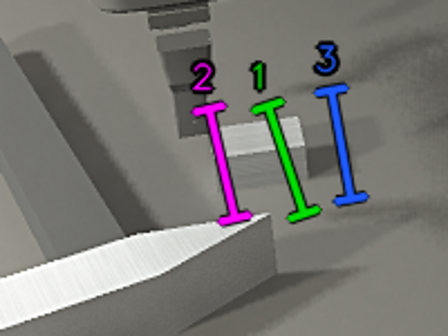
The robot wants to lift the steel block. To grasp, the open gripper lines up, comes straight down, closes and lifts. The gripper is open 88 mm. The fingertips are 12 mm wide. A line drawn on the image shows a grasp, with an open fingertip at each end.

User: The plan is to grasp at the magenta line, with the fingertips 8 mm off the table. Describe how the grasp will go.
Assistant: It's held firmly, and lifts cleanly.
